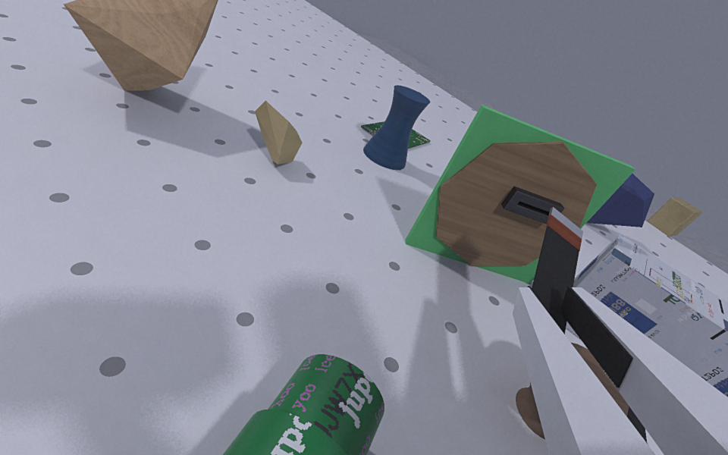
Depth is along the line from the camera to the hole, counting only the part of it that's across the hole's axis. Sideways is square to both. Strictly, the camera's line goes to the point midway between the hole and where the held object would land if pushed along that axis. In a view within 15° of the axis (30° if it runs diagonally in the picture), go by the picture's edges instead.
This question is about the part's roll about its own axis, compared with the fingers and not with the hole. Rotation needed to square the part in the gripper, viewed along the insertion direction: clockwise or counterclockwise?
Counterclockwise

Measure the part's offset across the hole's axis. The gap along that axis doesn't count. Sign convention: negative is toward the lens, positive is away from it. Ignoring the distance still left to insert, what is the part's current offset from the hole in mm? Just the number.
-10.2

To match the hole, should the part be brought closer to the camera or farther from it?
Farther

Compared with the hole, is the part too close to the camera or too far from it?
Too close

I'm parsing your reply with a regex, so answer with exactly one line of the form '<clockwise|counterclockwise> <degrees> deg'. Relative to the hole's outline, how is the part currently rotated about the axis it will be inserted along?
clockwise 12 deg

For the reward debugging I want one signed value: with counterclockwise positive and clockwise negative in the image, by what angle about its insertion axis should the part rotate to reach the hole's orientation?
12°

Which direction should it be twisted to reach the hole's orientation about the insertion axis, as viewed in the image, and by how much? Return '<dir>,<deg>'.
counterclockwise,12

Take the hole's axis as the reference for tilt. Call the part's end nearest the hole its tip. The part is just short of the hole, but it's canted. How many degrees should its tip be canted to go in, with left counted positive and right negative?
+30°

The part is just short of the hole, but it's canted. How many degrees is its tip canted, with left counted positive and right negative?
-30°

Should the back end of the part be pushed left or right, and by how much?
Right, 30°

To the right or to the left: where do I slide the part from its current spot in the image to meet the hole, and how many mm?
To the left, 8.4 mm

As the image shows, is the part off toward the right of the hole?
Yes

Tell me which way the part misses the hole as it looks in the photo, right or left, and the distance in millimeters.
Right, 8.4 millimeters
